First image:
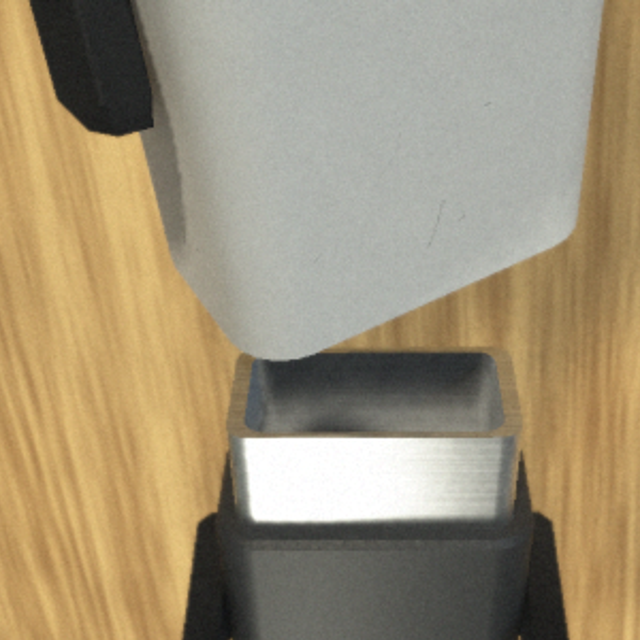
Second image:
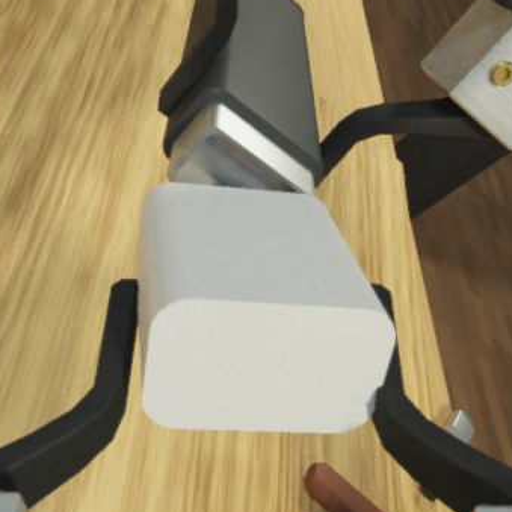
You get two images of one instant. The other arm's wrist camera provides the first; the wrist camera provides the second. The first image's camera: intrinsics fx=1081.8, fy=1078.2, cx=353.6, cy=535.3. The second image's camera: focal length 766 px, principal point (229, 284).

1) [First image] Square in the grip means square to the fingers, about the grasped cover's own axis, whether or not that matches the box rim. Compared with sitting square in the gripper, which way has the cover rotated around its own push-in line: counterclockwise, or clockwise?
It has rotated clockwise, by 8 degrees.
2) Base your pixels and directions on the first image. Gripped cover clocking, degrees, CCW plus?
-8°
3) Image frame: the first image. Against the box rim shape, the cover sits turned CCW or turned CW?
CCW
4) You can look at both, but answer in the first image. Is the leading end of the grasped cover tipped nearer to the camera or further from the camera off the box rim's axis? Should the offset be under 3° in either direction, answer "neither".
Further
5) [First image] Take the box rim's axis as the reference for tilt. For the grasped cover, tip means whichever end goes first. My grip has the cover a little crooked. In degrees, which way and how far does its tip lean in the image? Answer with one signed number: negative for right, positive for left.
-3°
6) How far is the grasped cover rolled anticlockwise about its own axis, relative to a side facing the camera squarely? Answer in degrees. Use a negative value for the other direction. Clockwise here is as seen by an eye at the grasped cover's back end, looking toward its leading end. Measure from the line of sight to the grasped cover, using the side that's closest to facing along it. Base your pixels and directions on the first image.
28
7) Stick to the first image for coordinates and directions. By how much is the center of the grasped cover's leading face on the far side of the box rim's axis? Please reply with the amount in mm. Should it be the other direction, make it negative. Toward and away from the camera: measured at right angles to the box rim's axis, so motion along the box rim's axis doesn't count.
2.2
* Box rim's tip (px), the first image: (374, 390)
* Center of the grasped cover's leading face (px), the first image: (373, 234)
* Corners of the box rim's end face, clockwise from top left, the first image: (238, 348), (510, 346), (525, 437), (223, 438)
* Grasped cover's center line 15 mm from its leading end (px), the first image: (361, 46)
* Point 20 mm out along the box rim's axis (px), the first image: (373, 154)
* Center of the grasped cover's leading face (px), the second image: (231, 242)
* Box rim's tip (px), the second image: (242, 190)
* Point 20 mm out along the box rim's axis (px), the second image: (239, 260)
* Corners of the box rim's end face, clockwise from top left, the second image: (210, 120), (321, 204), (270, 252), (162, 177)
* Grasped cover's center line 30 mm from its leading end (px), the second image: (264, 354)
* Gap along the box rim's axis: 12.8 mm
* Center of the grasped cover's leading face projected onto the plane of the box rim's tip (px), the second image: (234, 199)
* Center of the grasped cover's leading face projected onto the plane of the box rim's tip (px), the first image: (374, 375)
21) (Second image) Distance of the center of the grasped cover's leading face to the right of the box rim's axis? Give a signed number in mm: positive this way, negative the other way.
-1.3
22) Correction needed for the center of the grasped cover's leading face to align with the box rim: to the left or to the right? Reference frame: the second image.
Right
